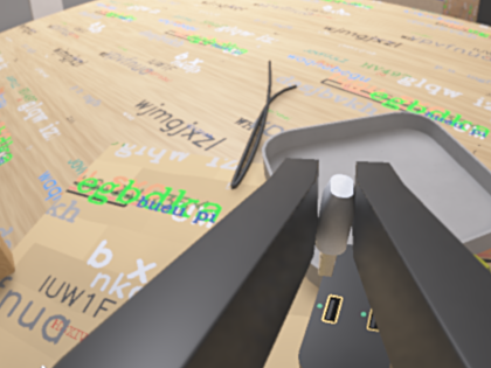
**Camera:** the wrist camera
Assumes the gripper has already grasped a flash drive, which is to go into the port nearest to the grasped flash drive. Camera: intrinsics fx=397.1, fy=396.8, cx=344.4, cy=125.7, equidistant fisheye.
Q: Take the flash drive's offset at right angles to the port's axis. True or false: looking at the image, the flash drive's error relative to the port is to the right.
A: False

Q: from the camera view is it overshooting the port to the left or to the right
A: to the left

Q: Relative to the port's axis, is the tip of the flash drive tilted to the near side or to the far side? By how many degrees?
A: 0°

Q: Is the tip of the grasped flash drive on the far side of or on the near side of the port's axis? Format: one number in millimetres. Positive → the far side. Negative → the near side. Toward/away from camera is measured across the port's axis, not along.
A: -4

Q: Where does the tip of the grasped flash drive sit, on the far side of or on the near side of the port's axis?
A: Near side

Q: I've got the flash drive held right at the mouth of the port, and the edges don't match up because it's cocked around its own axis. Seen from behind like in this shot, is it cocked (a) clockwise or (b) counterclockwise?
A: b

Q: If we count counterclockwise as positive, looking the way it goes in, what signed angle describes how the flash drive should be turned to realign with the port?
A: -11°

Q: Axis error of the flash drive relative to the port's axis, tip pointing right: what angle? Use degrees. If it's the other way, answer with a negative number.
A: -7

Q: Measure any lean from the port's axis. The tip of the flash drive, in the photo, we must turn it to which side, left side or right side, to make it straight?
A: right

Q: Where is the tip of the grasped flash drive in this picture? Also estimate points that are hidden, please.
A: (325, 262)

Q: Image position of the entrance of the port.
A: (332, 308)

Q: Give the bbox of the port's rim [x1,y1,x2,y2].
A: [322, 295, 341, 322]

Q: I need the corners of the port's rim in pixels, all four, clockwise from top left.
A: (330, 295), (341, 298), (335, 322), (322, 320)

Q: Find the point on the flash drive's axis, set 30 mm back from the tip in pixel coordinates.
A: (340, 195)

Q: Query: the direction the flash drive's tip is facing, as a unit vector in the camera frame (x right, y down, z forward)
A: [-0.16, 0.84, 0.51]

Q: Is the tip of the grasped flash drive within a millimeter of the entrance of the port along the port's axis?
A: No

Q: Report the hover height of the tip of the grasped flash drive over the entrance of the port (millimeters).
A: 35 mm

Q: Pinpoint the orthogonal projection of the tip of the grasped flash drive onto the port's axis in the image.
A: (334, 252)

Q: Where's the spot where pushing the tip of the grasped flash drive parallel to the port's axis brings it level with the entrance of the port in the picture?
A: (325, 317)
